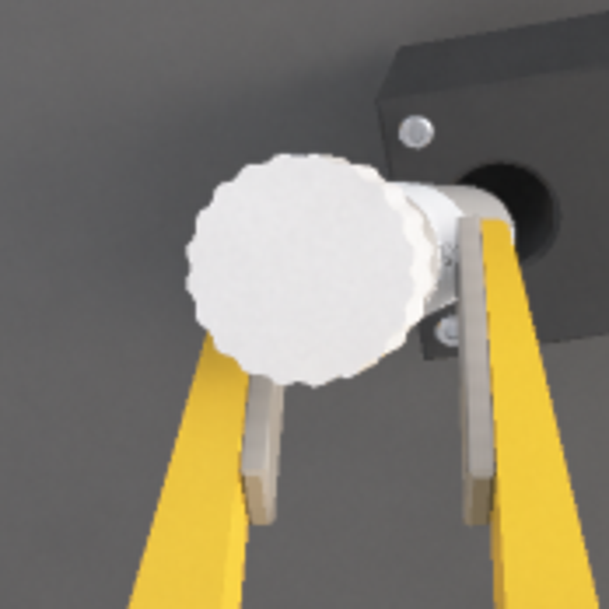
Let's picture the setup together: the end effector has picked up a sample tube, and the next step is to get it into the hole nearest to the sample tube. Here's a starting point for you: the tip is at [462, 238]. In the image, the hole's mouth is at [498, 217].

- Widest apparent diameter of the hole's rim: 111 px
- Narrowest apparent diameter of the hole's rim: 102 px
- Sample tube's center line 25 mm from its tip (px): [433, 244]
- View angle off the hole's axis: 19°
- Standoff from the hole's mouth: 11 mm
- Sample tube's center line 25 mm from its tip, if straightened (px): [453, 304]
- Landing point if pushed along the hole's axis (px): [466, 213]
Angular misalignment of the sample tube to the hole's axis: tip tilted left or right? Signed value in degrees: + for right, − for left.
8
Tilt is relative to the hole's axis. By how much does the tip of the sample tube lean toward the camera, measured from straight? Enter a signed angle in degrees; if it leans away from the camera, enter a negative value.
-18°
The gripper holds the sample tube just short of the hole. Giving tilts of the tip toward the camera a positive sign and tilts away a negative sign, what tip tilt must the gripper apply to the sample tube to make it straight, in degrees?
+18°
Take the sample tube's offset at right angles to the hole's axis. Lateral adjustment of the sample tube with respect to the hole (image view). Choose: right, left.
Right
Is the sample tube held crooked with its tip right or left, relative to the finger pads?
Right
